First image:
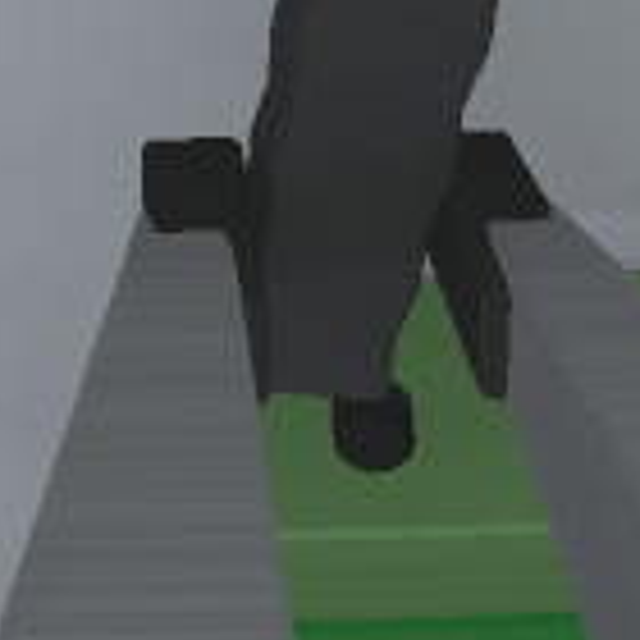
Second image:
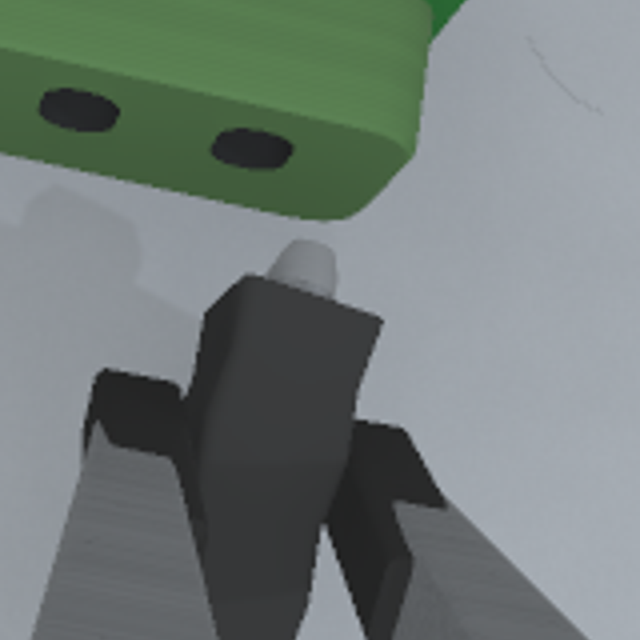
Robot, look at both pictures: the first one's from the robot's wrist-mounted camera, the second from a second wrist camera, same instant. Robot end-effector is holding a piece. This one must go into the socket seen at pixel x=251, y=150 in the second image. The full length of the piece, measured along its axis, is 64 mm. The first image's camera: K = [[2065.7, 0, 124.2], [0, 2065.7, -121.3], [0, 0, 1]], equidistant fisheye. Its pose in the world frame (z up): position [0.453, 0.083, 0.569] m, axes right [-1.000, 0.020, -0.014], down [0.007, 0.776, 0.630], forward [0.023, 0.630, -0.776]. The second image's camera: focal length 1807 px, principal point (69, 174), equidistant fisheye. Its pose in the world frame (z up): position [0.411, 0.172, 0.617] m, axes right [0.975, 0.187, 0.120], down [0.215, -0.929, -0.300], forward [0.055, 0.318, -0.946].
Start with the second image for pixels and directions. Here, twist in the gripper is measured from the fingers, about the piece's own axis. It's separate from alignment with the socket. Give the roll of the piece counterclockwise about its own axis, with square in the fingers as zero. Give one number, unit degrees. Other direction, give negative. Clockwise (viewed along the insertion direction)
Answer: -4
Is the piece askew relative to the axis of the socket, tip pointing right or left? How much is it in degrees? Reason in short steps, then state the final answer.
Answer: Tip at (308, 251)
30 mm back along its center line: (221, 566)
If it were straight, that would be at (255, 575)
The difference has a component of 35.5 px left
At about 11.46 px/mm, that's 35.5 / 11.46 = 3.1 mm
Its rear end leans asin(3.1 / 30) = 6° that way, so its tip points right
=> Right, 6°
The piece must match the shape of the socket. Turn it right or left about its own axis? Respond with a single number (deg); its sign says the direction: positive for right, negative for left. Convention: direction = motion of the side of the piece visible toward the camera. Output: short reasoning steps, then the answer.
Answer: Across its tip, its midline runs from (287, 244) to (329, 259)
Matched to the socket, that would run from (287, 244) to (329, 258)
So it's rolled about 2° right
=> -2
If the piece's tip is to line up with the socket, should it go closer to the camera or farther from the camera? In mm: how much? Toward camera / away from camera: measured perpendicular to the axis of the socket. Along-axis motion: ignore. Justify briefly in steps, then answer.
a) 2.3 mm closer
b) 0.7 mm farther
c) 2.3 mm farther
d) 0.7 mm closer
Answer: The second image: tip at (308, 251), socket at (251, 150)
The first image: tip at (296, 358), socket at (372, 422)
Let g be the gap along the axis, d the offset away from the second image's camera, and s the offset to the right in the second image
s ≈ 6.6 mm
In the second image it looks 8.3 mm out along the axis: 0.94 g + 0.35 d - 0.01 s = 8.3
In the first image it looks 4.7 mm out along the axis: 0.59 g + 0.76 d - 0.27 s = 4.7
Solving: g = 8.1 mm, d = 2.3 mm
=> a
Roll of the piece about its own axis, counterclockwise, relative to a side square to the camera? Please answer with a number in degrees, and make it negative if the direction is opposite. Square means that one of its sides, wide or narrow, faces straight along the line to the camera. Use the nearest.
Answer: -12
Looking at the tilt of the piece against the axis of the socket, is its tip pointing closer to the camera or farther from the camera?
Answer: Farther
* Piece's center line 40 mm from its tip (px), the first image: (378, 15)
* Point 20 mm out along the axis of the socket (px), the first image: (389, 276)
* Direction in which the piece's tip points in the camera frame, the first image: [-0.09, 0.77, 0.64]
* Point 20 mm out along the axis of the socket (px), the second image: (216, 359)
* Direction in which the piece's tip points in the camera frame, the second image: [0.29, -0.90, 0.33]
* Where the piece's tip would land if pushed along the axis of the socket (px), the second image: (321, 169)
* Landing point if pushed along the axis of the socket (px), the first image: (292, 414)
